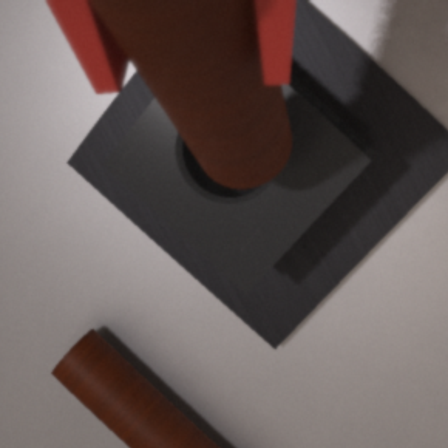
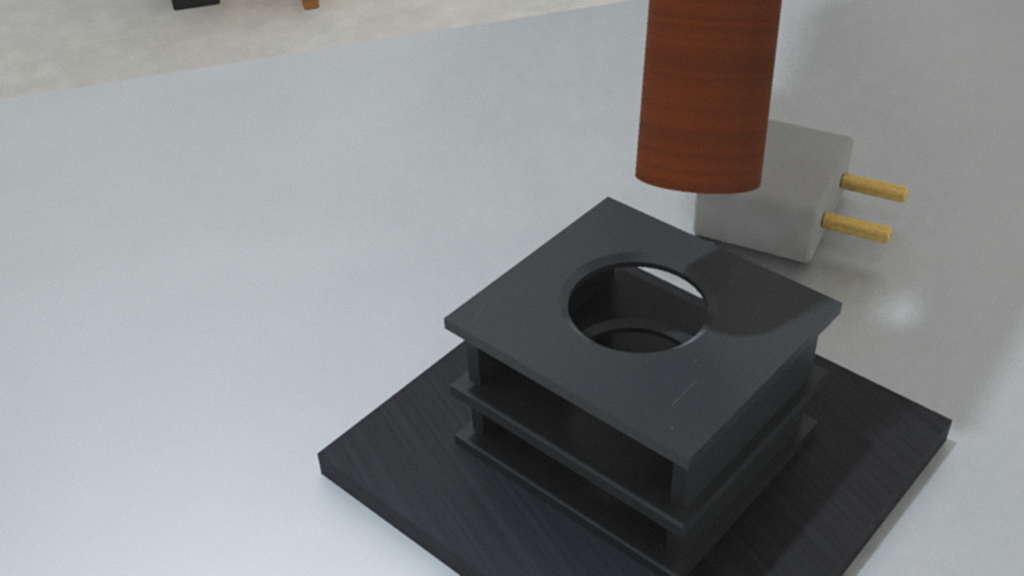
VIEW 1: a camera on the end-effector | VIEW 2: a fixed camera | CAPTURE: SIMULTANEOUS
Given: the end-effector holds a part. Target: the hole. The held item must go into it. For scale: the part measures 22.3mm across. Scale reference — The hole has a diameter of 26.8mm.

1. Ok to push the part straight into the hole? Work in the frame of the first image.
Not yet. Swing the part's tail end 5° left and 21° down in the image, pivoting on its leading end. Shift the part 10.0 mm left and 3.0 mm down in the image. Then push it straight in.
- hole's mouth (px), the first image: (228, 149)
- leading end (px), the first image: (244, 143)
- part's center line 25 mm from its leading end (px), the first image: (228, 104)
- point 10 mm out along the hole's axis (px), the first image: (219, 152)
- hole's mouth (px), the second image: (637, 300)
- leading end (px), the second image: (697, 179)
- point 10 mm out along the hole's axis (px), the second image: (639, 259)
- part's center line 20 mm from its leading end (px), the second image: (708, 66)
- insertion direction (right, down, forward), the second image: [0.03, 0.77, 0.64]
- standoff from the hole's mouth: 25.3 mm
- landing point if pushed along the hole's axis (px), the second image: (687, 287)
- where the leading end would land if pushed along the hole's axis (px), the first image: (264, 137)
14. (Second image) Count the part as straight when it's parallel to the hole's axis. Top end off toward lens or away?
away
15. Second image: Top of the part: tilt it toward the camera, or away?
Toward
